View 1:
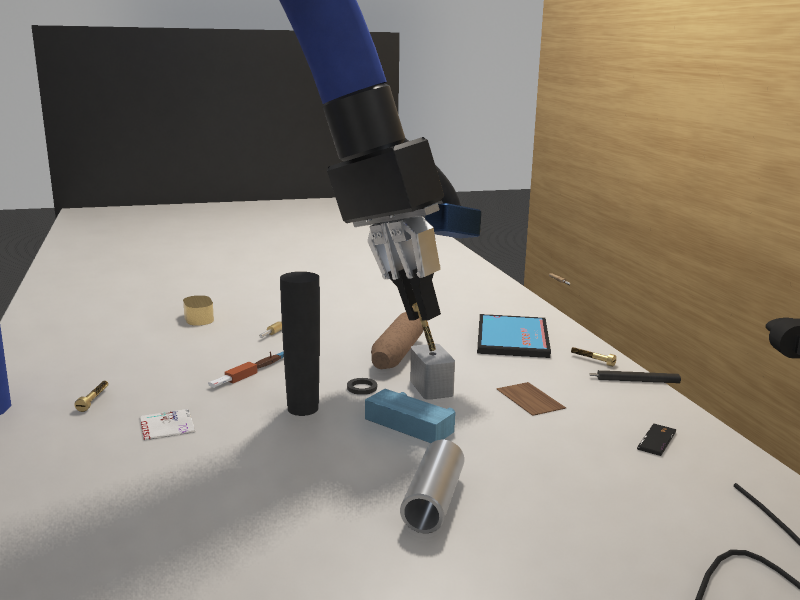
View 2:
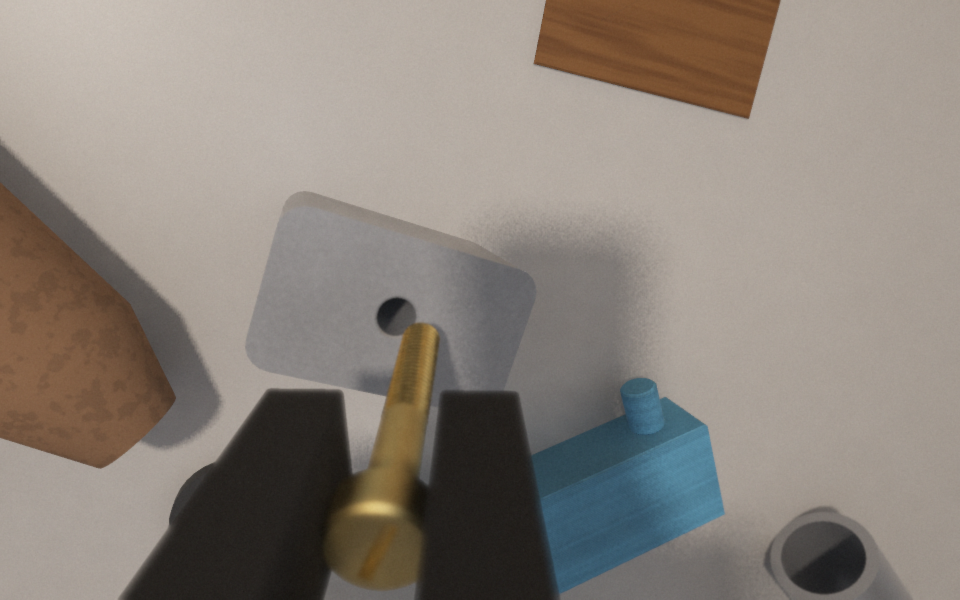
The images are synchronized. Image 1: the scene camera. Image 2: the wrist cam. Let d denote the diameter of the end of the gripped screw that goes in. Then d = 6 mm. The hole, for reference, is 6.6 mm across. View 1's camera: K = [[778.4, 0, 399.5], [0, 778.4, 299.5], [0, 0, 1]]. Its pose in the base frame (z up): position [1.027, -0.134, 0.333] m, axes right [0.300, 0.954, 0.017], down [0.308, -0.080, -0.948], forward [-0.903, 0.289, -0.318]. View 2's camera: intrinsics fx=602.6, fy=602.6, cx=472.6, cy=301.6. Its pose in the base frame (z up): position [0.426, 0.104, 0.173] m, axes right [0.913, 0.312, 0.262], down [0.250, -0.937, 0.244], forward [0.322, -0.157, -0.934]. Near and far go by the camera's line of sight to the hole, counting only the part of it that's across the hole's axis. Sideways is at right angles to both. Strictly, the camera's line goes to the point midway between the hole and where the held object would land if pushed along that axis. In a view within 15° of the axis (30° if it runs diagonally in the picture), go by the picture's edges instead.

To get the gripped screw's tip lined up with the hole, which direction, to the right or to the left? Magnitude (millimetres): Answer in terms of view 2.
left, 1.8 mm
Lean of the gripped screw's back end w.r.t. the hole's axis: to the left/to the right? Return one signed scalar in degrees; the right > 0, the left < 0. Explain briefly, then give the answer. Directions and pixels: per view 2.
Tip at [421, 338]
30 mm back along its center line: [395, 463]
If it were straight, that would be at [469, 417]
The difference has a component of 88.6 px to the left
At about 8.93 px/mm, that's 88.6 / 8.93 = 9.9 mm
Its back end leans asin(9.9 / 30) = 19° that way, so its tip points to the right
Final answer: -19
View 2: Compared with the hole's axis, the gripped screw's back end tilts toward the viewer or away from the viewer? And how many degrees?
away, 2°
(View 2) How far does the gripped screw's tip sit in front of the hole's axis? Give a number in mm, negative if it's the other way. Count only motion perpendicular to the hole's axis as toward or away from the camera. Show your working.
View 2: tip at [421, 338], hole at [397, 317]
View 1: tip at [432, 350], hole at [432, 353]
Let g be the gap along the axis, d the offset away from view 2's camera, and s the offset to the right in view 2
s ≈ 1.8 mm
In view 2 it looks 4.7 mm out along the axis: 0.3 g + 0.95 d - 0.03 s = 4.7
In view 1 it looks 3.0 mm out along the axis: 0.92 g - 0.35 d - 0.15 s = 3.0
Solving: g = 4.9 mm, d = 3.5 mm
Final answer: -3.5
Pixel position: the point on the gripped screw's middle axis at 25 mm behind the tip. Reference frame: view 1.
[424, 322]
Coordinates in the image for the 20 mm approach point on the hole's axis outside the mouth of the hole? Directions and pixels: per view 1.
[433, 331]
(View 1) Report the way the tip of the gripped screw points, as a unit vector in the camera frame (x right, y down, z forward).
[0.30, 0.94, 0.19]
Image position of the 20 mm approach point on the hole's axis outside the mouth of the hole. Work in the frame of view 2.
[418, 357]
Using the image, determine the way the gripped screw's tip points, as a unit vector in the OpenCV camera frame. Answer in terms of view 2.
[0.02, -0.42, 0.91]
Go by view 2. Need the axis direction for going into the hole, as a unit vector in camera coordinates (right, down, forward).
[-0.26, -0.24, 0.93]
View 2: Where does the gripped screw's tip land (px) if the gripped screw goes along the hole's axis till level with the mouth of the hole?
[416, 329]
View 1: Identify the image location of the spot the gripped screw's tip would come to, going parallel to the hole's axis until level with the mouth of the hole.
[432, 355]
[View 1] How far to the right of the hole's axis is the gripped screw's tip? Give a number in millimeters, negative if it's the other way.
+0.2
